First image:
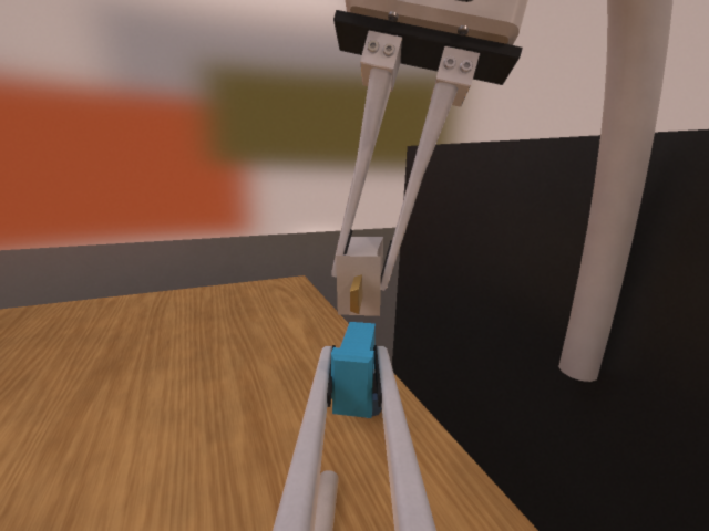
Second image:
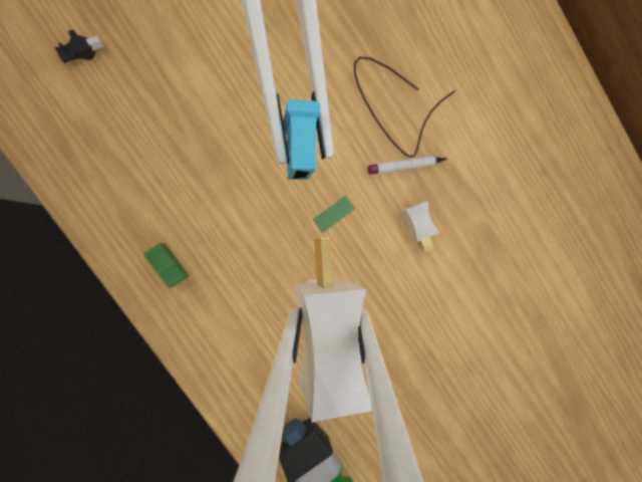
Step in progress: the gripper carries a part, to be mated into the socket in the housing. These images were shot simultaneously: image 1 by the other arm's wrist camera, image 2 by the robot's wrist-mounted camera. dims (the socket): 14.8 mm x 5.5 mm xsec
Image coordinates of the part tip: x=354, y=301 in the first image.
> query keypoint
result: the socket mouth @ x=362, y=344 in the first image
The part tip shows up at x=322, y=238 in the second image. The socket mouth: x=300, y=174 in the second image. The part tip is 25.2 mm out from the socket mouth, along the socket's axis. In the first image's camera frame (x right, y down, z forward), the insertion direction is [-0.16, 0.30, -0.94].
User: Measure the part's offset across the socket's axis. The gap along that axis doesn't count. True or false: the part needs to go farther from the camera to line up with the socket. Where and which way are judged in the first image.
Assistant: True
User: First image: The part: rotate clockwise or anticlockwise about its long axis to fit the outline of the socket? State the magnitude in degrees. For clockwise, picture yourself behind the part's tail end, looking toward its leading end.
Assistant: 0.8° anticlockwise
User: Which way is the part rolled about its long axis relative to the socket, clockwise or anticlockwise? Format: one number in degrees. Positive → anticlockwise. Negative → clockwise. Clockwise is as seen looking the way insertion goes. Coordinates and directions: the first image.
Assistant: -0.8
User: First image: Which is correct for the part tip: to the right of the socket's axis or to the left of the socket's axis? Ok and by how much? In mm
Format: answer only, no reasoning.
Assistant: 8.3 mm left
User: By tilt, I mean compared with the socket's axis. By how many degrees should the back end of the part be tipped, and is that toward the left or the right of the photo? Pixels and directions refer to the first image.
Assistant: 2.6°, toward the right.
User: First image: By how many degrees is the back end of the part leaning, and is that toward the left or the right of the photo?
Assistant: 2.6°, toward the left.
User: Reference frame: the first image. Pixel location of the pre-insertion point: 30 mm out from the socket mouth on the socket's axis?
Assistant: x=371, y=310
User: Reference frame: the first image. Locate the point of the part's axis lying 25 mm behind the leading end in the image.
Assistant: x=359, y=281
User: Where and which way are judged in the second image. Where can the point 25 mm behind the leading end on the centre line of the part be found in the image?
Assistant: x=326, y=303
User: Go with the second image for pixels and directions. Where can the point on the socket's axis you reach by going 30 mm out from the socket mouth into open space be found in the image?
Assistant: x=302, y=250
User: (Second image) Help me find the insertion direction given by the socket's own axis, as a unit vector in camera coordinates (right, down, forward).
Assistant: [-0.02, -1.00, 0.01]
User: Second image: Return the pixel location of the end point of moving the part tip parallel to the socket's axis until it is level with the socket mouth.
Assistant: x=321, y=172
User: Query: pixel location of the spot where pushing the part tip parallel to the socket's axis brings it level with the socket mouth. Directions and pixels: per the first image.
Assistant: x=343, y=329
